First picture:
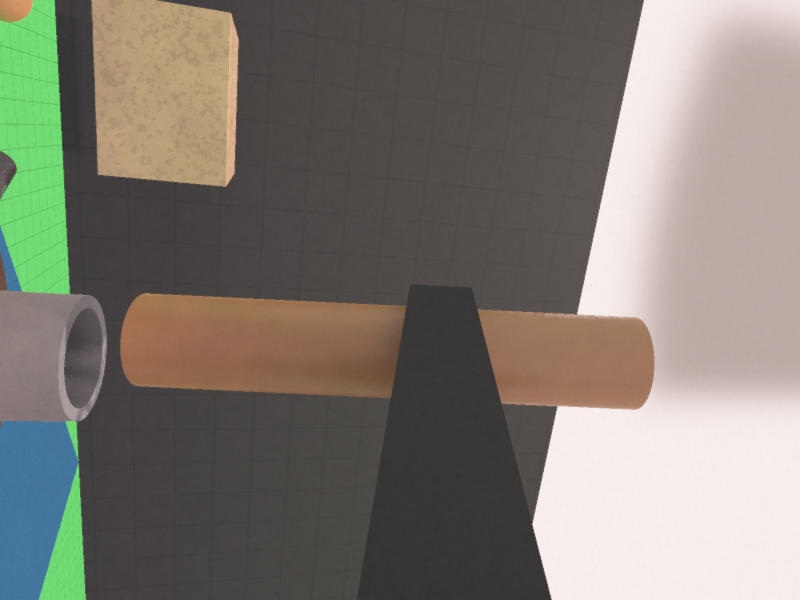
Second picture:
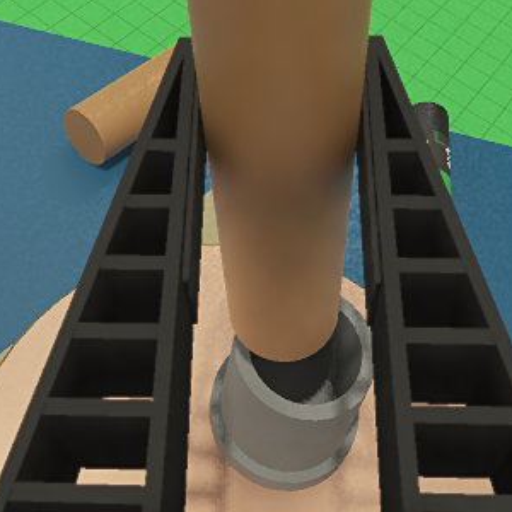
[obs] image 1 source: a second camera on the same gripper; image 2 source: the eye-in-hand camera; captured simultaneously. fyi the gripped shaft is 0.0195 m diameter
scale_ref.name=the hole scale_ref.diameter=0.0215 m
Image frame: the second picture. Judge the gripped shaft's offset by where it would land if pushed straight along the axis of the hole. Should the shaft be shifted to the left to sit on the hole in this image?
No
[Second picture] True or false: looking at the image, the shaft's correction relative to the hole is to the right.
True
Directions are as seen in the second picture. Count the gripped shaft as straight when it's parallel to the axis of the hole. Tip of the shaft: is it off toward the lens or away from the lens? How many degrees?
Away from the lens, 8°
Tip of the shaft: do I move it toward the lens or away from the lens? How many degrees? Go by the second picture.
Toward the lens, 8°
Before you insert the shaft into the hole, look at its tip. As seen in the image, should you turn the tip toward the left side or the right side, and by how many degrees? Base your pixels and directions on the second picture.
The left side, 6 degrees
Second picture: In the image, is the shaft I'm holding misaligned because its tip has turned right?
Yes
